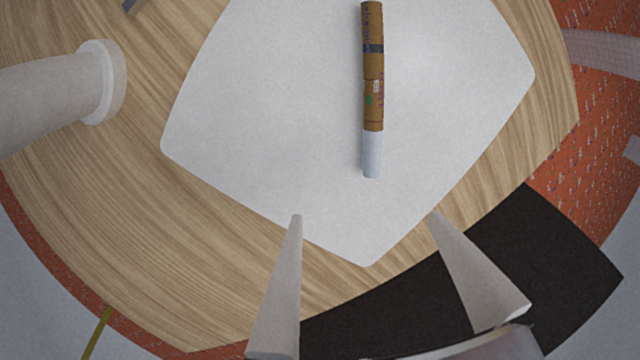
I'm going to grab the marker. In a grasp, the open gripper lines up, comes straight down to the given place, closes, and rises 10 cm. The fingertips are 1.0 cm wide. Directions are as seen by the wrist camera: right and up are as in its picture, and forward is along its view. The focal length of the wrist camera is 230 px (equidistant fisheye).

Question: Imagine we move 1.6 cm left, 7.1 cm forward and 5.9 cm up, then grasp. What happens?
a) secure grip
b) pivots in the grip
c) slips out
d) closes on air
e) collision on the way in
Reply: e

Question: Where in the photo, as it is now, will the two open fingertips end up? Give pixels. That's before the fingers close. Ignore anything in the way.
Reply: [289, 127] and [367, 128]

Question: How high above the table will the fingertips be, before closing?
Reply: 0.9 cm
